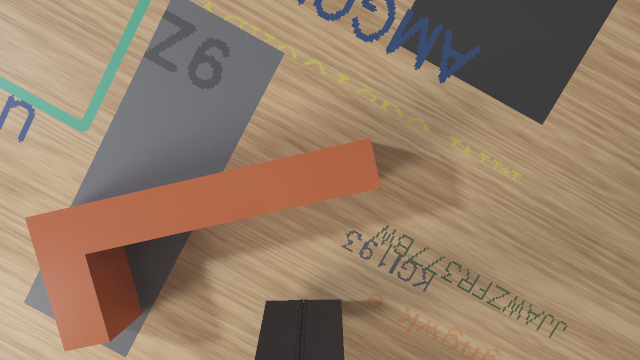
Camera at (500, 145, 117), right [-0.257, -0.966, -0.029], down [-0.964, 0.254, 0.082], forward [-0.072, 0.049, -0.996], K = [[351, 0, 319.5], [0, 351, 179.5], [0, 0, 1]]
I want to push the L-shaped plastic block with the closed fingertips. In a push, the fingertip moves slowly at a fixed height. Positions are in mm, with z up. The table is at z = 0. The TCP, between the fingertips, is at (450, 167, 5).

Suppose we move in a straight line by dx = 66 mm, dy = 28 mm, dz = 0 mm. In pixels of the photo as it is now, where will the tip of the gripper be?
(167, 142)

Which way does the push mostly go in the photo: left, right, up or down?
up

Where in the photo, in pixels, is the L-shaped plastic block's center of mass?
(185, 218)

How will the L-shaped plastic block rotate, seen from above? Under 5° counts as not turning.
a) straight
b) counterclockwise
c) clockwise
b
